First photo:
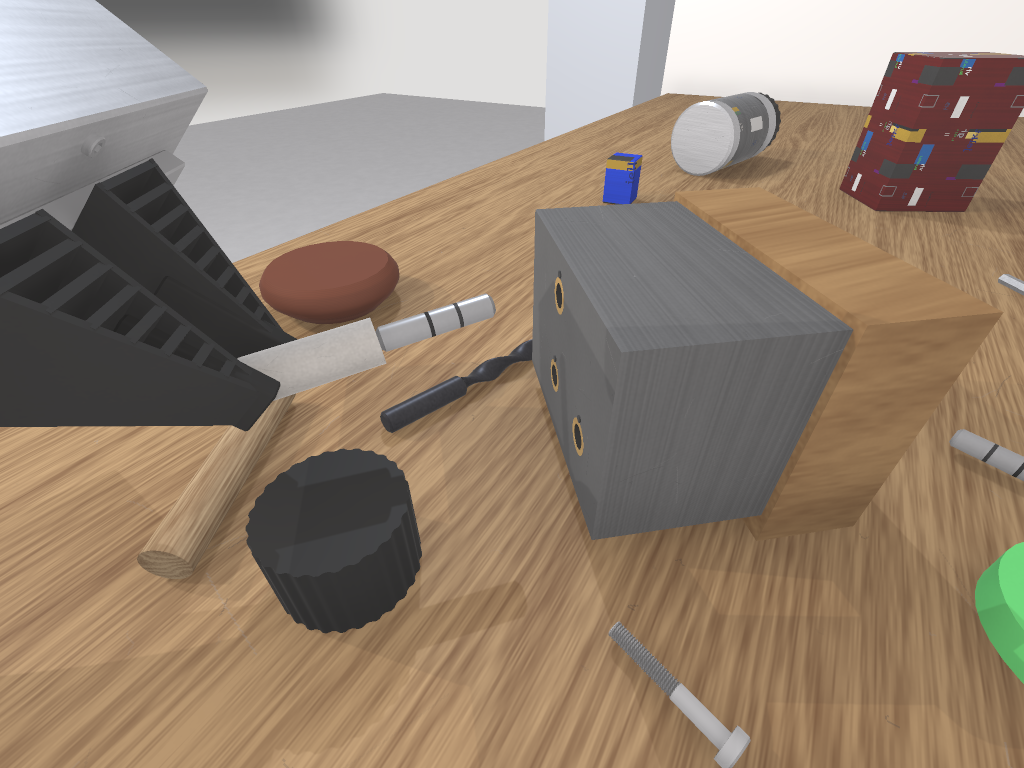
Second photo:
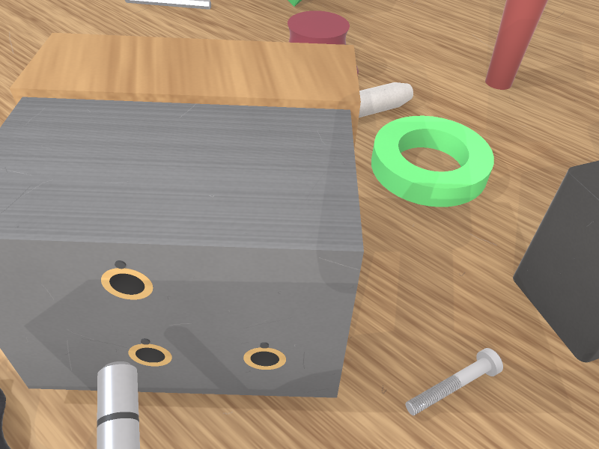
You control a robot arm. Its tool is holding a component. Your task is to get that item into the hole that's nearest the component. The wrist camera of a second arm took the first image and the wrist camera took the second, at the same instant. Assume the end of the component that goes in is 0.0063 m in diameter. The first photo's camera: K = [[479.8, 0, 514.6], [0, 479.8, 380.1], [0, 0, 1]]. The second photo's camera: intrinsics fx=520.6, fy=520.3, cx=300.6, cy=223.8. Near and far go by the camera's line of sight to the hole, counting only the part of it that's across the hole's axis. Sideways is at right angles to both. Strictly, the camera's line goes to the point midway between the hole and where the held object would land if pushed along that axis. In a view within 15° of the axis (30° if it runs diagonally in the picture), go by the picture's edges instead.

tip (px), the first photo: (492, 304)
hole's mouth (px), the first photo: (559, 295)
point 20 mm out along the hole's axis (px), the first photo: (485, 301)
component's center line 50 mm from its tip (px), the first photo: (294, 367)
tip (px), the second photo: (117, 367)
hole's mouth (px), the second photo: (127, 284)
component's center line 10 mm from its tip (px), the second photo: (118, 425)
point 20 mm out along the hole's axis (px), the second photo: (97, 377)
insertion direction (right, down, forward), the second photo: [0.01, -0.71, 0.70]
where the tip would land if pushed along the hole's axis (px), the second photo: (142, 282)
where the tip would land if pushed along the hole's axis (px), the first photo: (562, 298)
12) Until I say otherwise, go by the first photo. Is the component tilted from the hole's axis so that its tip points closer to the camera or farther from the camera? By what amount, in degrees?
farther, 9°
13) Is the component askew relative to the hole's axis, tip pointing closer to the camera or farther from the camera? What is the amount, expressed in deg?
farther, 9°
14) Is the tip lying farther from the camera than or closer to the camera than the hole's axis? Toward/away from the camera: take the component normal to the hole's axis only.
closer
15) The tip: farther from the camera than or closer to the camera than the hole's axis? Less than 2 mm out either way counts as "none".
closer
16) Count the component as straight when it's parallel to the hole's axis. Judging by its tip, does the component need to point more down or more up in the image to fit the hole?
down
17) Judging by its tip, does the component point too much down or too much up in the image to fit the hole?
up
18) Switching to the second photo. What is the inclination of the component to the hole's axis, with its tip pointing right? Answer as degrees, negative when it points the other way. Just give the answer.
-15
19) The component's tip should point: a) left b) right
b
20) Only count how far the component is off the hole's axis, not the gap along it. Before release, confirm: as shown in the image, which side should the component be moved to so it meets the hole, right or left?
Left
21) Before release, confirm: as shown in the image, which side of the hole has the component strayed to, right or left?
Right
